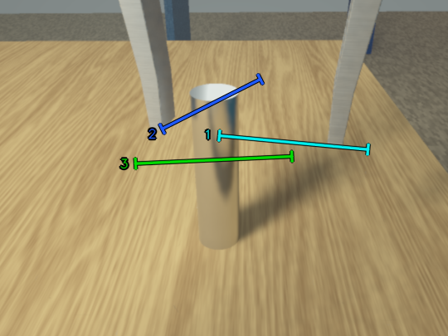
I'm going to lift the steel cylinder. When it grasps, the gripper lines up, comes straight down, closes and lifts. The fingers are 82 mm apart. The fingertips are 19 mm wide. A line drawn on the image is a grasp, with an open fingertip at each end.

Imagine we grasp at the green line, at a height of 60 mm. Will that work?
Yes.
